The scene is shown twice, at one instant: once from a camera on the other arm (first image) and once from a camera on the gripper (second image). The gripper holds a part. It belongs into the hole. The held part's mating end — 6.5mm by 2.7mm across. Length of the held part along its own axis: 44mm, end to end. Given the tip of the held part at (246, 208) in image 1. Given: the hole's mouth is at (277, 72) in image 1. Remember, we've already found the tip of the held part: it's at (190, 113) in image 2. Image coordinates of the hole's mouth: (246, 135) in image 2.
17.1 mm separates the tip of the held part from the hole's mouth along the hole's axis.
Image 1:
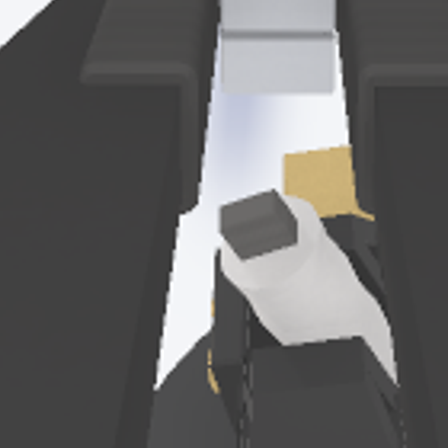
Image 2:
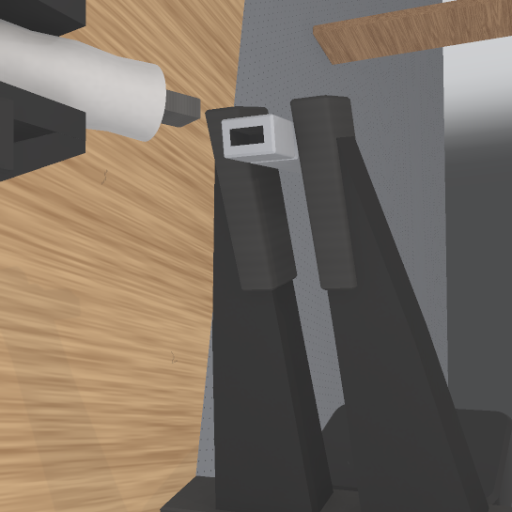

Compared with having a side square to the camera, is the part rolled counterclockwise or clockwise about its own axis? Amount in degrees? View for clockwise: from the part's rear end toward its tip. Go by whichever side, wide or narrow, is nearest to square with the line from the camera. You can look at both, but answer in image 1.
counterclockwise, 30.4 degrees

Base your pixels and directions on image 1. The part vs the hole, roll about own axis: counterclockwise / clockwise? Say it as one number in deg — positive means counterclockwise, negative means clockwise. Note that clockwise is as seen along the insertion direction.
+0.4

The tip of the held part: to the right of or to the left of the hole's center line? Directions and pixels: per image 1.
left

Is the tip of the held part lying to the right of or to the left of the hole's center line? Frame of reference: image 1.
left

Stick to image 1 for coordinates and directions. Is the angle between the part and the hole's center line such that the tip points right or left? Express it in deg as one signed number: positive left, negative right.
+25.2

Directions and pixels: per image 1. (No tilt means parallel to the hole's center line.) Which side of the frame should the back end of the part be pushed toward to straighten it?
Left

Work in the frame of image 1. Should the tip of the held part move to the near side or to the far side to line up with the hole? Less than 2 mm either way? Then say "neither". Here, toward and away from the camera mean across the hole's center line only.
neither

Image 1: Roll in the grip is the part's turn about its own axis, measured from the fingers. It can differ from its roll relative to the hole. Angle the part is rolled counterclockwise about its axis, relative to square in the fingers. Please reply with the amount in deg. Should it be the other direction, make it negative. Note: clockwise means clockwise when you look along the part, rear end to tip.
0.0

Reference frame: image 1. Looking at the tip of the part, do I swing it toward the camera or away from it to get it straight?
Away

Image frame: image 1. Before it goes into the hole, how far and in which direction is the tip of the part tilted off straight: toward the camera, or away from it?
5.7° toward the camera
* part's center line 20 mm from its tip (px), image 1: (325, 318)
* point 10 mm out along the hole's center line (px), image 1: (277, 153)
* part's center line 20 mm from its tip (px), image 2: (10, 69)
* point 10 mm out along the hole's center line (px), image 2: (206, 124)
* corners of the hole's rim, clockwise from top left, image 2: (229, 129), (263, 125), (264, 142), (230, 146)
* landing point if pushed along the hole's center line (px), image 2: (262, 135)
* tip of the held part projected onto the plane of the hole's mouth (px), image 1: (244, 73)
